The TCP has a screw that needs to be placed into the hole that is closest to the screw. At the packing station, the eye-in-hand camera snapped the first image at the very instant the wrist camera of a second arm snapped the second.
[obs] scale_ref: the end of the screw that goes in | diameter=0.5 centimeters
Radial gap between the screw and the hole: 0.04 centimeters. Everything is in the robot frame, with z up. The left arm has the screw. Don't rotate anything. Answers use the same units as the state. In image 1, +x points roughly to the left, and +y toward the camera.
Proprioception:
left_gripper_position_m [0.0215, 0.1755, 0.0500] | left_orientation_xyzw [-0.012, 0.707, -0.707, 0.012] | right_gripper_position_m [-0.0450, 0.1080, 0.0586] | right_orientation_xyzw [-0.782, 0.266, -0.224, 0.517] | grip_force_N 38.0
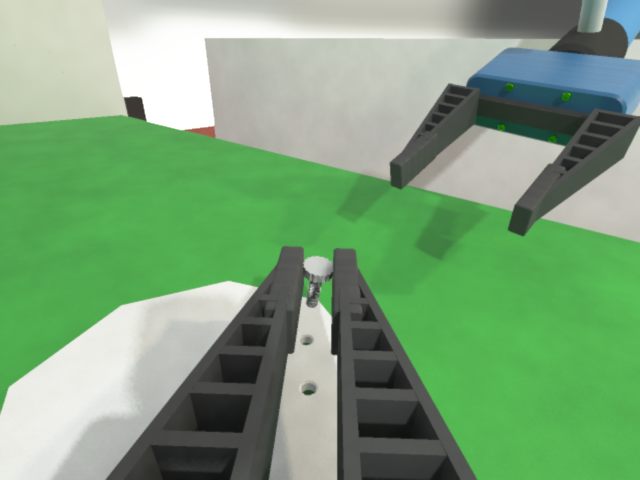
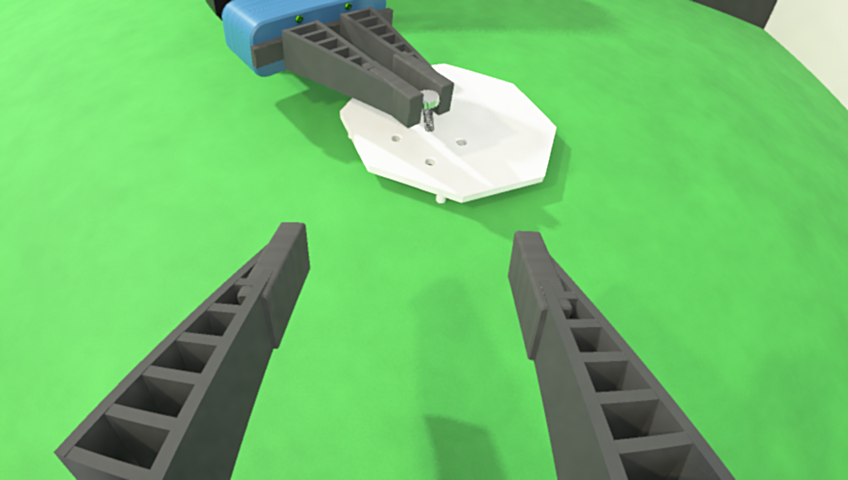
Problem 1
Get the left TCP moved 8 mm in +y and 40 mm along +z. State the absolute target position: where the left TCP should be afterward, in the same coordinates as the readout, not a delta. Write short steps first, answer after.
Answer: Now at [0.0215, 0.1755, 0.0500]
Move by [0.0000, 0.0080, 0.0400]
x: 0.0215 + 0.0000 = 0.0215
y: 0.1755 + 0.0080 = 0.1835
z: 0.0500 + 0.0400 = 0.0900
So: [0.0215, 0.1835, 0.0900]
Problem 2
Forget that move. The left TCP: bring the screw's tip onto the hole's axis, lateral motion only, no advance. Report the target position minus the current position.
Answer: [0.0023, -0.0015, 0.0000]
